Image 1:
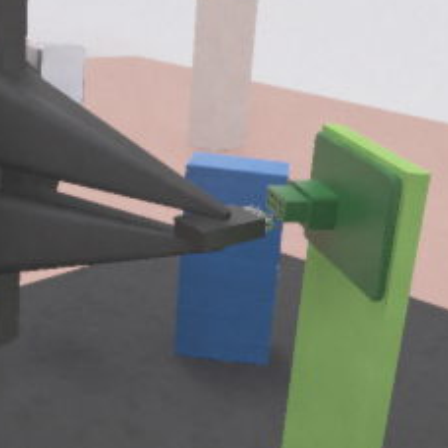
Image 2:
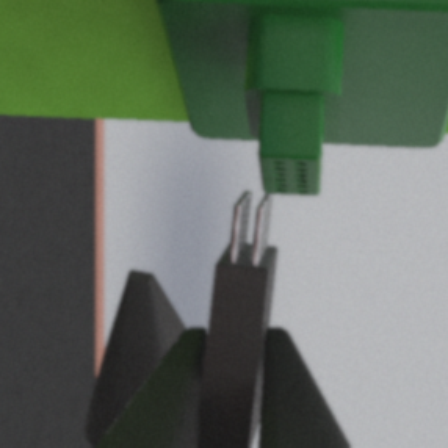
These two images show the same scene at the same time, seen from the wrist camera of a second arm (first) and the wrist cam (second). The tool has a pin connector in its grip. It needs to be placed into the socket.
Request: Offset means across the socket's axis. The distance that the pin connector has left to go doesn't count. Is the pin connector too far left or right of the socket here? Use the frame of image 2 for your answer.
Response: left
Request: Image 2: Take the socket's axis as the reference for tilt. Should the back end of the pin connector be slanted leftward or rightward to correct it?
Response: It should be slanted rightward.
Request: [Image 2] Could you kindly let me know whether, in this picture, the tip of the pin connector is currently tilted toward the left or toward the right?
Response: The tip is tilted toward the right.
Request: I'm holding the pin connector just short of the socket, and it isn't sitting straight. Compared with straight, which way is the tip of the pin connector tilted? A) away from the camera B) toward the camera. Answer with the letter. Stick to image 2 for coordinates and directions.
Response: B
